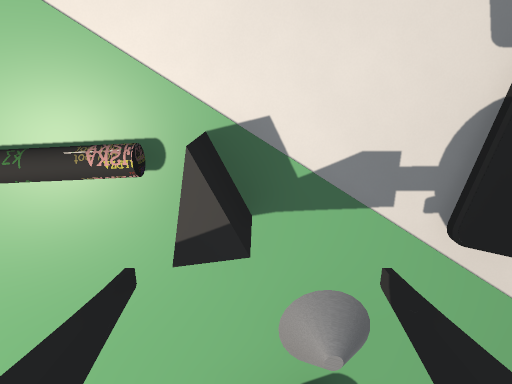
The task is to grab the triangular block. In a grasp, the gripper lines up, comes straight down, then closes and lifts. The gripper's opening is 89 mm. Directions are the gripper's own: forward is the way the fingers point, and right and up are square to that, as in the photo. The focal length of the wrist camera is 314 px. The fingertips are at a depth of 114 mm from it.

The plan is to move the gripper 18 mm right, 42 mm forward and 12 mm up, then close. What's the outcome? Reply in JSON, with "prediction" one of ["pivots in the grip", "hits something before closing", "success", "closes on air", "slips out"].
{"prediction": "hits something before closing"}
